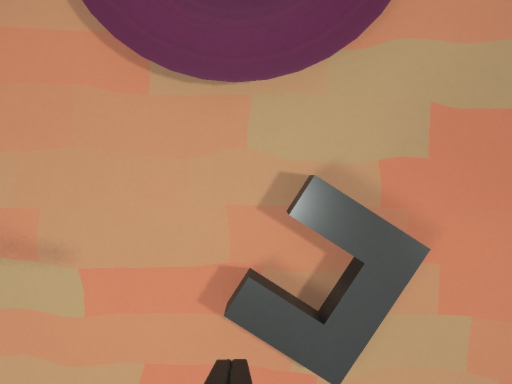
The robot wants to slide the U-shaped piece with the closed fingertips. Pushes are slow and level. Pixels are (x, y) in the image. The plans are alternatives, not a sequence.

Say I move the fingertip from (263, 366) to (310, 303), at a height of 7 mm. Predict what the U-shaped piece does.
It slides along with almost no turn.

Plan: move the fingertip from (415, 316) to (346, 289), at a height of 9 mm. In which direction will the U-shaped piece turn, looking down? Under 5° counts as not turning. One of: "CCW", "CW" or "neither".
neither

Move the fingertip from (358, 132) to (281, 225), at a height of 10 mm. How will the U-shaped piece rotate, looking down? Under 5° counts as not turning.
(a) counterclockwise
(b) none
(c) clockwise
a

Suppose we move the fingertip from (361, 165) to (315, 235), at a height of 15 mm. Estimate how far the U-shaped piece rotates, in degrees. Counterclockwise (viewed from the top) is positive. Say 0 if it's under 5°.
17

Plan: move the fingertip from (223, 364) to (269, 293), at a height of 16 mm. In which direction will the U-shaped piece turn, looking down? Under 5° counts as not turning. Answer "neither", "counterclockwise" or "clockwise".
clockwise

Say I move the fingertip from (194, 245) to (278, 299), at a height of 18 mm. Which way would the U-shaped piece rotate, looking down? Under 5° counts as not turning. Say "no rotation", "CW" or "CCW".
CCW

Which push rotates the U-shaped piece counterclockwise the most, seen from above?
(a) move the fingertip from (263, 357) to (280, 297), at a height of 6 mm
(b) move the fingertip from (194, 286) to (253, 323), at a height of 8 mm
(b)

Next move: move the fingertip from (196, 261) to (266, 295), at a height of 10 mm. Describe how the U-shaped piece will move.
It slides, and turns counterclockwise by about 10° (seen from above).

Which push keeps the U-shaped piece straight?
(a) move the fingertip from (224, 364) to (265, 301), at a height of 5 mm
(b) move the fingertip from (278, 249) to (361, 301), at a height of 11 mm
(b)

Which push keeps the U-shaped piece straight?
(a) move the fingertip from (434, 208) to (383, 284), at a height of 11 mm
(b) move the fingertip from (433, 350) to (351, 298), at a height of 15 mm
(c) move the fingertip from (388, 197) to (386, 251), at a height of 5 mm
(b)
